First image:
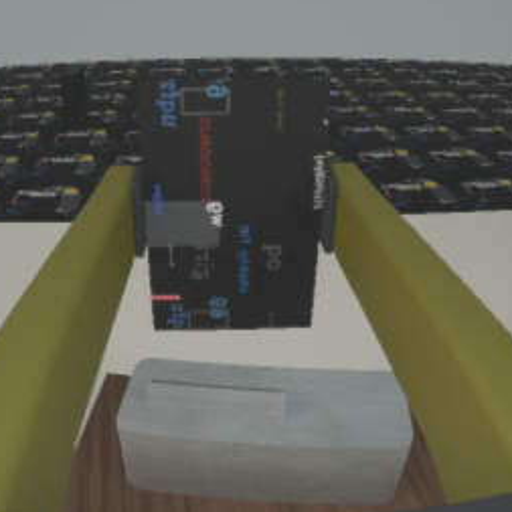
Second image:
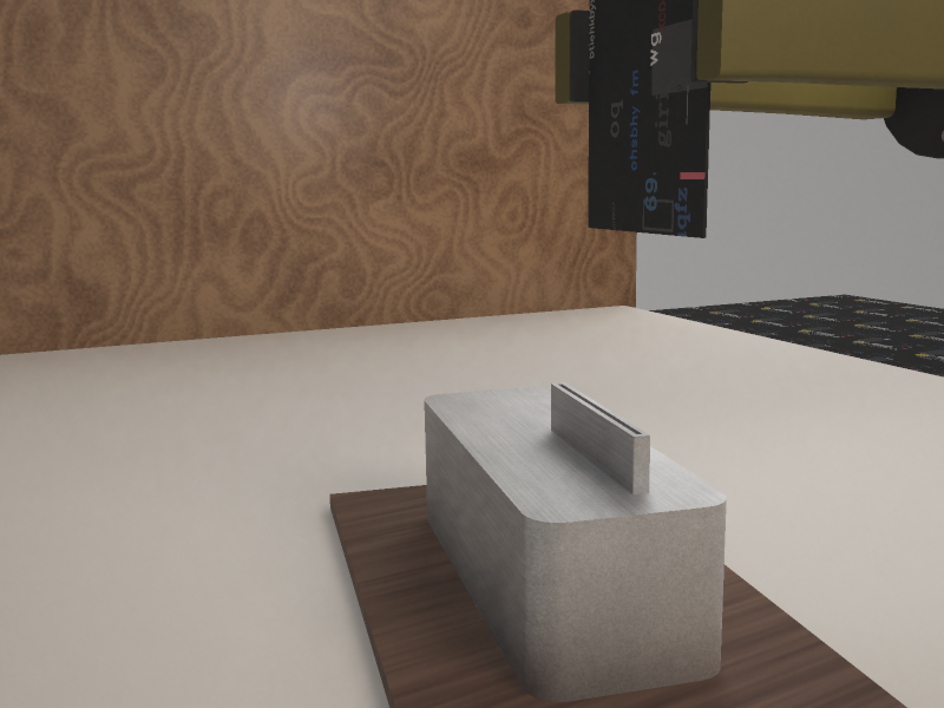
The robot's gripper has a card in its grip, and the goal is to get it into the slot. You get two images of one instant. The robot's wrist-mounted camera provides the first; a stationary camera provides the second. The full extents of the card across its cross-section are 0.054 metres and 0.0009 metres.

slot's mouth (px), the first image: [216, 386]
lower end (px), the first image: [232, 329]
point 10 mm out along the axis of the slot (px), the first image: [215, 368]
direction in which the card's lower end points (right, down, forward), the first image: [0.01, 0.92, 0.39]
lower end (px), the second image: [641, 232]
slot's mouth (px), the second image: [595, 406]
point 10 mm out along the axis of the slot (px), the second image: [595, 367]
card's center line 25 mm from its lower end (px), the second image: [642, 132]
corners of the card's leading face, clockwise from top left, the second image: [590, 228], [593, 228], [702, 237], [699, 238]
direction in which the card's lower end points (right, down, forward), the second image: [0.02, 0.98, 0.19]
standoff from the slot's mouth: 43.0 mm
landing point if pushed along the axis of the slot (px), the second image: [638, 395]
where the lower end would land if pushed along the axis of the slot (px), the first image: [231, 414]
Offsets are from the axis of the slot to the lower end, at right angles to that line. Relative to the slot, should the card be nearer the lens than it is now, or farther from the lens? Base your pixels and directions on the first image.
Farther
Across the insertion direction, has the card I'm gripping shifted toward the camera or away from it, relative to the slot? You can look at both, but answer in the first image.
It has shifted toward the camera.
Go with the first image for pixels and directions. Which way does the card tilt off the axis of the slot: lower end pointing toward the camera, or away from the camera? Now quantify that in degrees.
0°
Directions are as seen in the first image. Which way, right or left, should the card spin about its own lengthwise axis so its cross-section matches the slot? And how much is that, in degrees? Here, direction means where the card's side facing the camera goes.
8° left
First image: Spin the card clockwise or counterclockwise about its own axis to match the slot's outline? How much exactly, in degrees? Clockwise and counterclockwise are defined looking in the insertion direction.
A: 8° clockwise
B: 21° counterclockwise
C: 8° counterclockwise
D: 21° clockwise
A
